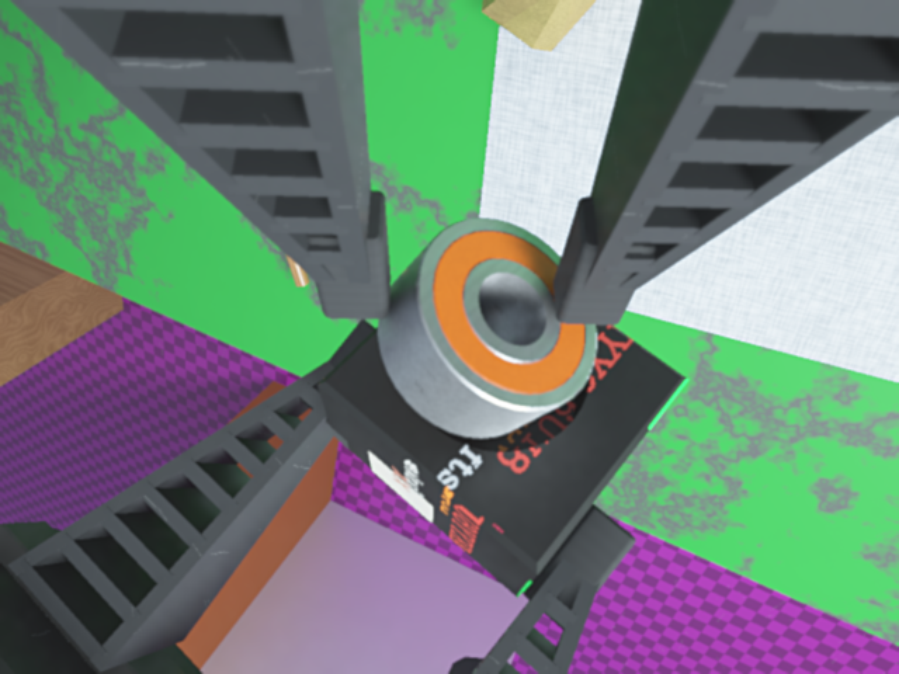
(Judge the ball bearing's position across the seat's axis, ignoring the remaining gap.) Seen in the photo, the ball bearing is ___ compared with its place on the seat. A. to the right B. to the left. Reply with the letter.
B
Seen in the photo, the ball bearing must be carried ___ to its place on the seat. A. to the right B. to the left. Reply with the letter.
A
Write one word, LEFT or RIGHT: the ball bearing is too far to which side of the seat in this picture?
LEFT
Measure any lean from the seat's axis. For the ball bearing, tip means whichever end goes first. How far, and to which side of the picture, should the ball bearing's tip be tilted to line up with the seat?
26° to the right
